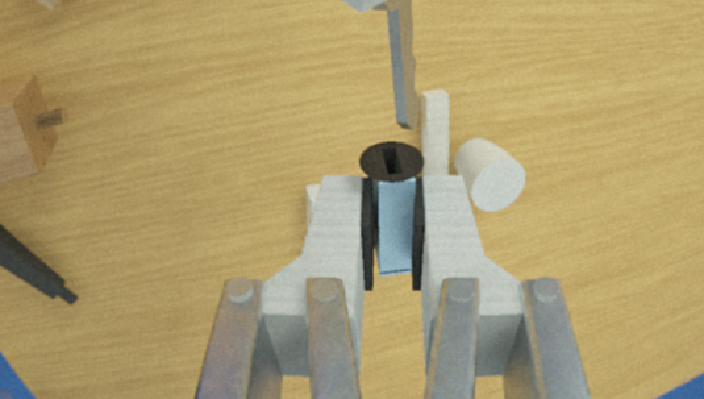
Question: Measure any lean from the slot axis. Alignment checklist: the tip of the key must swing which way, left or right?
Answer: left
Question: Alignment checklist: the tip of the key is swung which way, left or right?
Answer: right
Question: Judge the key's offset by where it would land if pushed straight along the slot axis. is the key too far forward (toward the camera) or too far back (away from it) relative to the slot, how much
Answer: too far back, 5.4 mm
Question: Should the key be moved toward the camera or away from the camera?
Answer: toward the camera
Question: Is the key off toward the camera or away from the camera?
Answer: away from the camera
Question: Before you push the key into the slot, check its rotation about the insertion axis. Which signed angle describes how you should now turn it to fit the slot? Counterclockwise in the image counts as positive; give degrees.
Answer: +32.1°
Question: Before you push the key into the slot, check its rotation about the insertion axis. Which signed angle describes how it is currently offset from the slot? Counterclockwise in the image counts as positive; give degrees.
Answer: -32.1°
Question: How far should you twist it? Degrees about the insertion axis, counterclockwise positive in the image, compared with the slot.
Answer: +32.1
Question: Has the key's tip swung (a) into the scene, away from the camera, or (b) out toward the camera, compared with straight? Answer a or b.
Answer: b
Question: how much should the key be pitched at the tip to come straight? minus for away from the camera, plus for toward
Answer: -8.0°
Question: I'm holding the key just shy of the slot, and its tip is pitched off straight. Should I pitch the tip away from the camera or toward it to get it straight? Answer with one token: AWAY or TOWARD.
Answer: AWAY
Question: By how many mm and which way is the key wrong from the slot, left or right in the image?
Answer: 3.6 mm right
